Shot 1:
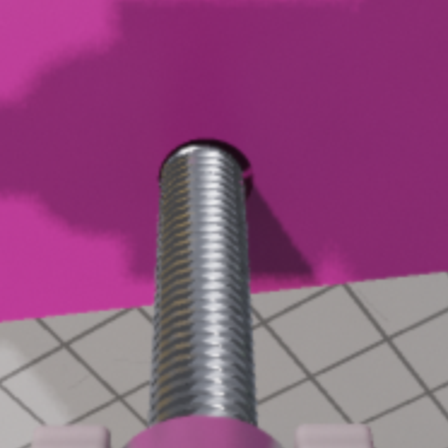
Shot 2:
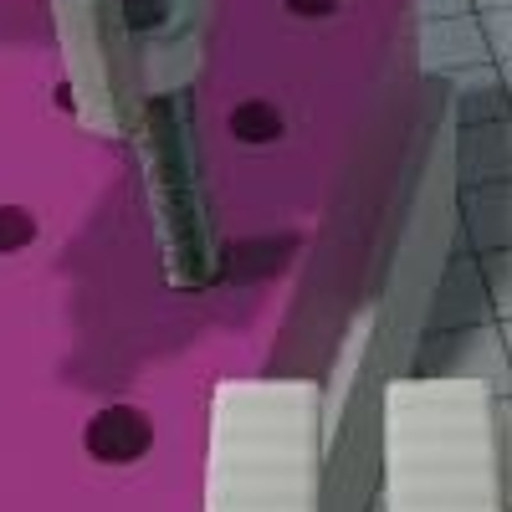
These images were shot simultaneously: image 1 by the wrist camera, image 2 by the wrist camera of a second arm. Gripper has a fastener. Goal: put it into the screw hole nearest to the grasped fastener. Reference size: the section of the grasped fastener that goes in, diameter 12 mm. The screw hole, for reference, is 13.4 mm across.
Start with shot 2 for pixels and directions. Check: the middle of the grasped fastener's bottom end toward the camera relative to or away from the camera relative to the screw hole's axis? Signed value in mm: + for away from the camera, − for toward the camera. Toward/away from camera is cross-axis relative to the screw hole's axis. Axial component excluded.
-0.4

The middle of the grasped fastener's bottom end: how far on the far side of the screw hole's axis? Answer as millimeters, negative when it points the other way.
-0.4
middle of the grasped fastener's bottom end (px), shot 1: (202, 180)
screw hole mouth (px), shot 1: (206, 179)
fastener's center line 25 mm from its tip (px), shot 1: (202, 290)
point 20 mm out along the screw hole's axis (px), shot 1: (206, 266)
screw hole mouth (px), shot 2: (193, 265)
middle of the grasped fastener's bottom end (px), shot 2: (192, 266)
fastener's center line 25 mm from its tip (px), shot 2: (175, 181)
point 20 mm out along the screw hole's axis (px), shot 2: (180, 197)
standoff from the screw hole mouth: 0.1 mm
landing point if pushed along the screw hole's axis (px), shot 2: (192, 267)
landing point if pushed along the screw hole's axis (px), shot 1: (202, 179)

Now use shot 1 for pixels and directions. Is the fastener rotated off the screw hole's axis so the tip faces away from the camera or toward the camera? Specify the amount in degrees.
0 degrees
